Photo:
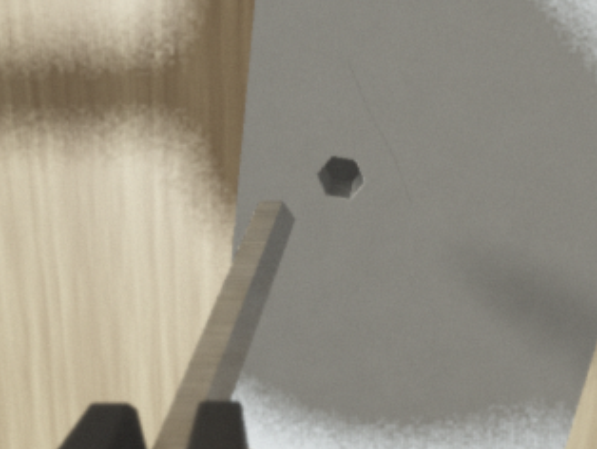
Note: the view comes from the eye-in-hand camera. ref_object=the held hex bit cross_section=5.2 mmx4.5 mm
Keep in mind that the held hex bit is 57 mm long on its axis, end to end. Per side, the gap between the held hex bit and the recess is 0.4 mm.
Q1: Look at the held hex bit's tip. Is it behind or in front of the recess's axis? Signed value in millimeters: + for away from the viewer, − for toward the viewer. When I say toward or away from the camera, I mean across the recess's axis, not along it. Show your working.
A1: Leading end at [273, 217], recess at [341, 178]
Gap along the axis ≈ 17.2 mm
Pushed straight in, it lands at [288, 164]
Its miss has a component of 0.8 px toward the viewer
Scale that way ≈ 7.4 px/mm
Offset = 0.8 / 7.4 = 0.1 mm
Answer: -0.1
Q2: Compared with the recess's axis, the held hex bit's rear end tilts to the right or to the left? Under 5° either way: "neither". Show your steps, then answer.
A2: Leading end at [273, 217]
30 mm back along its center line: [221, 351]
If it were straight, that would be at [239, 343]
The difference has a component of 17.1 px to the left
At about 10.7 px/mm, that's 17.1 / 10.7 = 1.6 mm
Its rear end leans asin(1.6 / 30) = 3° that way, so its leading end points to the right
Answer: neither
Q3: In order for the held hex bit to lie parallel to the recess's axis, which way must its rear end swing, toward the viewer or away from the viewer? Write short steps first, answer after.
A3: Leading end at [273, 217]
30 mm back along its center line: [221, 351]
If it were straight, that would be at [239, 343]
The difference has a component of 12.3 px away from the viewer
At about 9.1 px/mm, that's 12.3 / 9.1 = 1.4 mm
Its rear end leans asin(1.4 / 30) = 3° that way, so its leading end points toward the viewer
Answer: Toward
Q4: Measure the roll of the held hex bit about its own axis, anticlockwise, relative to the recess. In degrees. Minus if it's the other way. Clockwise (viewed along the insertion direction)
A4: 11
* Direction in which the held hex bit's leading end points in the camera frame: [0.07, -0.59, 0.80]
